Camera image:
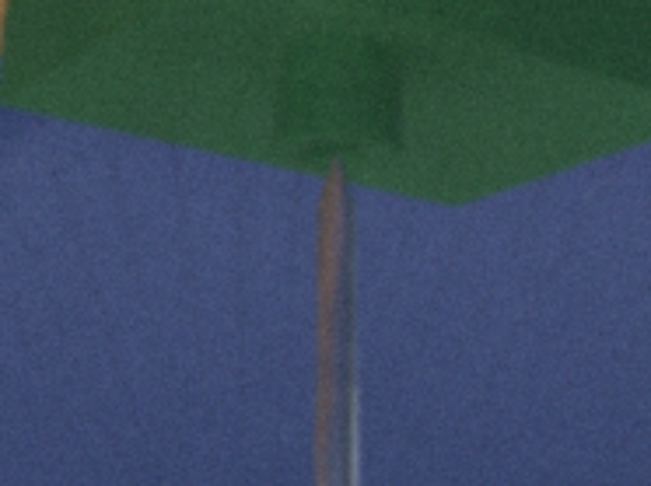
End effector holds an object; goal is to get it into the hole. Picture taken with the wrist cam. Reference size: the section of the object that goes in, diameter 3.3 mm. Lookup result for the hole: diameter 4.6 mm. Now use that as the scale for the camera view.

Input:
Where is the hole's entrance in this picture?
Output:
(336, 154)

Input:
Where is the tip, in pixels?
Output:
(336, 153)

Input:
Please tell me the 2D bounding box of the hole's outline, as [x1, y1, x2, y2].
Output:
[310, 146, 362, 162]

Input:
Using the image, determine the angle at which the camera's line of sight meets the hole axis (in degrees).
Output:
73

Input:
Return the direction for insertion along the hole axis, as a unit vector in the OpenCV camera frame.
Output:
[0.02, -0.93, 0.37]

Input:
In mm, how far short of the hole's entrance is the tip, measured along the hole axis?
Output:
1 mm

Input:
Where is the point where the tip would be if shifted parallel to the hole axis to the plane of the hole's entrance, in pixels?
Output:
(336, 139)

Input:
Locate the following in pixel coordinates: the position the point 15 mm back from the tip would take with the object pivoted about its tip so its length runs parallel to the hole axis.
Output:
(332, 325)

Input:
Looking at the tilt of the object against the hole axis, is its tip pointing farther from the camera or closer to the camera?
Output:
farther

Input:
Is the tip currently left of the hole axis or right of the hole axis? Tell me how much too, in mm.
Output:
0 mm

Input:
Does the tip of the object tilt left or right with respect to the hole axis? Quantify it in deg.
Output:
1° left

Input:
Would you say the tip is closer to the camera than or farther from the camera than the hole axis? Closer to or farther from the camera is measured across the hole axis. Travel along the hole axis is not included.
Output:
closer

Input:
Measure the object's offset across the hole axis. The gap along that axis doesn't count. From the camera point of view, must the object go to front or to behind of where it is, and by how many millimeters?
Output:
To behind, 4 mm

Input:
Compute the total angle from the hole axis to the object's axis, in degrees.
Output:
3
